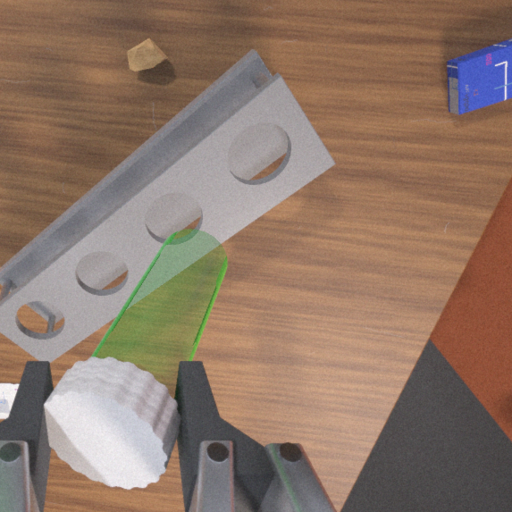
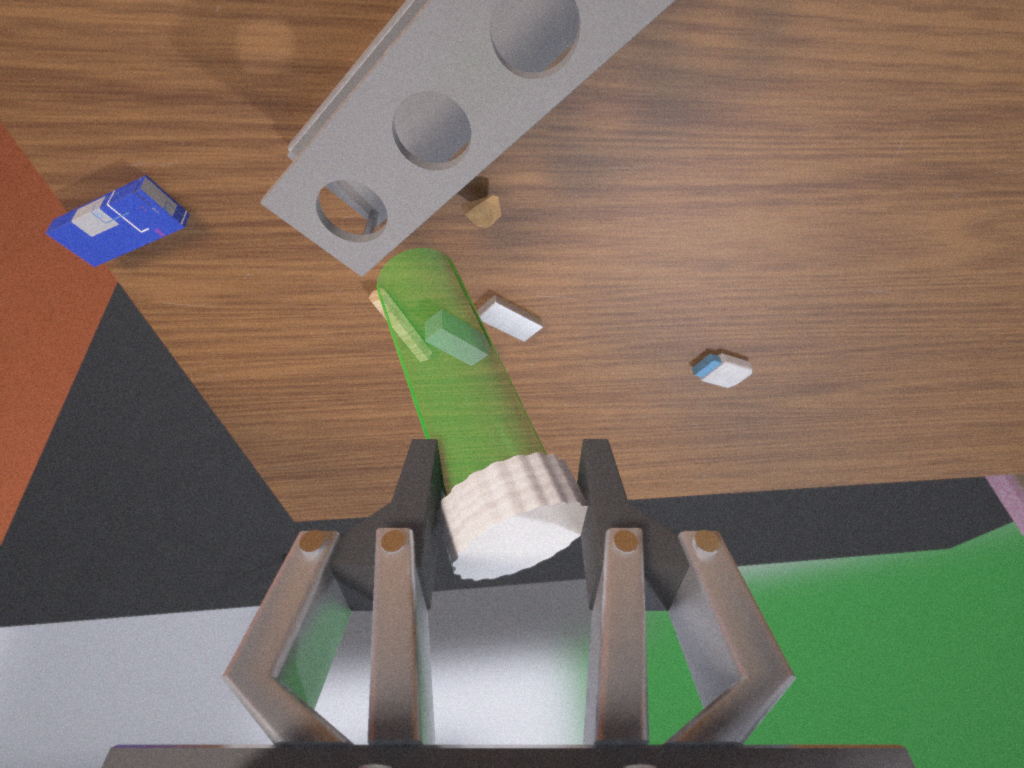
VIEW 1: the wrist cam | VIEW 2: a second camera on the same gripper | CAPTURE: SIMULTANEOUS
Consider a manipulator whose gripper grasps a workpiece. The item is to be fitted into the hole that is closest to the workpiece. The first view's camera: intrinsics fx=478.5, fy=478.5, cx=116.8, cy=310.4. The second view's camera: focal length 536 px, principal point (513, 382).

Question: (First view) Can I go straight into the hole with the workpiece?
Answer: Not yet. Swing the workpiece's tail end 20° right and 8° to the far side, pivoting on its tip. Shift the workpiece 5 mm left and 16 mm to the far side. Then push it straight in.
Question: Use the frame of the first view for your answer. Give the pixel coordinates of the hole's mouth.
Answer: (173, 219)
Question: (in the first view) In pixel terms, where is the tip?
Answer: (193, 259)
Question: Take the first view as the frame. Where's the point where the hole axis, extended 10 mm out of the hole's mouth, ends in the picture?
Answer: (175, 229)
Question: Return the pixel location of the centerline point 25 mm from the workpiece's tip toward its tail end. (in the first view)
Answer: (176, 293)
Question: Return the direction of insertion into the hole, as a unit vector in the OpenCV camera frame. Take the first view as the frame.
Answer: [0.00, -0.61, 0.79]
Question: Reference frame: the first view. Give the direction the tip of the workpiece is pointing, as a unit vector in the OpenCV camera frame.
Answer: [0.36, -0.55, 0.76]
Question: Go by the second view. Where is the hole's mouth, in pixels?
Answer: (431, 133)
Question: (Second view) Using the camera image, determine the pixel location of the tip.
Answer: (417, 280)
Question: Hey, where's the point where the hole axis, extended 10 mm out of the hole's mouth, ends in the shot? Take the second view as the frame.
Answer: (429, 145)
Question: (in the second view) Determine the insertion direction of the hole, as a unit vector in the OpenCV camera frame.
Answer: [0.00, -0.76, 0.65]
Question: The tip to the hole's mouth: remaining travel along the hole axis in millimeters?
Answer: 65 mm
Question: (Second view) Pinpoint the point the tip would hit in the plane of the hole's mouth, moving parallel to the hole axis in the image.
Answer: (436, 176)
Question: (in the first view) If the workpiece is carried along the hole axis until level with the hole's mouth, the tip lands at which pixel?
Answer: (176, 188)
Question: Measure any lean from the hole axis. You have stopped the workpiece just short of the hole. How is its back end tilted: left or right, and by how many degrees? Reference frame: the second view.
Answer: Right, 20°
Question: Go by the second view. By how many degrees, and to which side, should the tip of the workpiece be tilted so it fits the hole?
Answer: 20° to the right
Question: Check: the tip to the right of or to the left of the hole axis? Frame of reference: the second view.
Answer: right
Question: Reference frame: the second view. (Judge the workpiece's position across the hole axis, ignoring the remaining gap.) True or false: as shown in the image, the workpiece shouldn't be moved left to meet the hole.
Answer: False
